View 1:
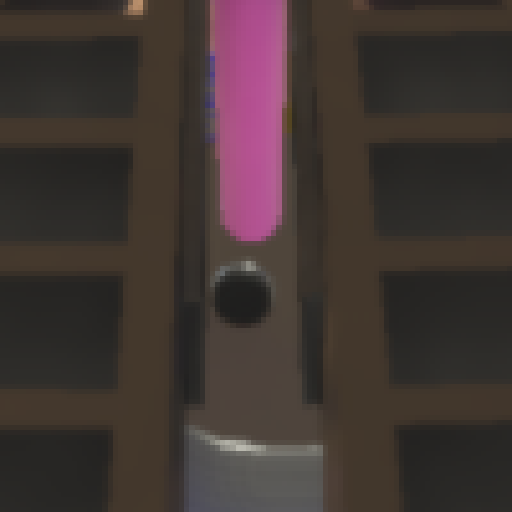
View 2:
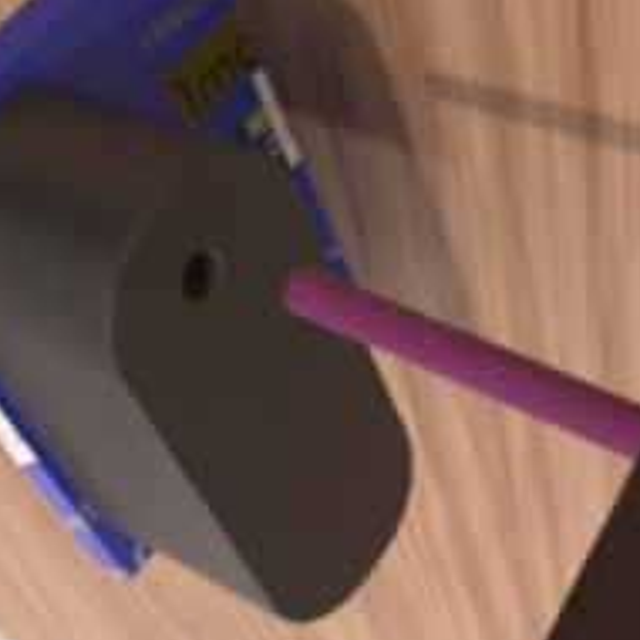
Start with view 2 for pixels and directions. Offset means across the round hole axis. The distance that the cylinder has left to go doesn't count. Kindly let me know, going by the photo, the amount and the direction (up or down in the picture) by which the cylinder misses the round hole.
Up, 2.2 mm

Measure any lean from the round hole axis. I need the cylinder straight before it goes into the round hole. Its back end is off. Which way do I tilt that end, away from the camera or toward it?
Away from the camera.

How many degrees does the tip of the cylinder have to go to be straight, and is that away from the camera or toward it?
5°, toward the camera

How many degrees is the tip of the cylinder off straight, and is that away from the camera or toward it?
5°, away from the camera

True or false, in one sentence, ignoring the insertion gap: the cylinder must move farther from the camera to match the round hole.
False, it must not move farther from the camera.

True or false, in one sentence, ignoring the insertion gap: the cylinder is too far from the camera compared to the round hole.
True, it is too far from the camera.

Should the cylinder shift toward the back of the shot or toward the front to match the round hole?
Toward the front
